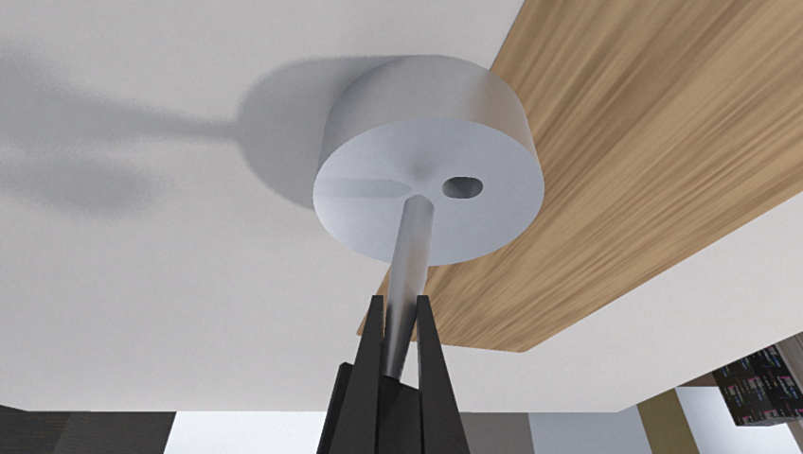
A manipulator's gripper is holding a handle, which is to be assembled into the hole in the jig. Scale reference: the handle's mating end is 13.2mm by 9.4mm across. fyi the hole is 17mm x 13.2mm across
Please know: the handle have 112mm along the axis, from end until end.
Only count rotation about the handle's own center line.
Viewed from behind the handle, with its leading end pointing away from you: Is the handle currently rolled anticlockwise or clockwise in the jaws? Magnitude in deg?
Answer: Clockwise, 31°
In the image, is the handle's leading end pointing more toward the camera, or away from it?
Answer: Away
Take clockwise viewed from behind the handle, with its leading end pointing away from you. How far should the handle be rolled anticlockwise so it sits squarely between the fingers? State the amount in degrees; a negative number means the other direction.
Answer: 31
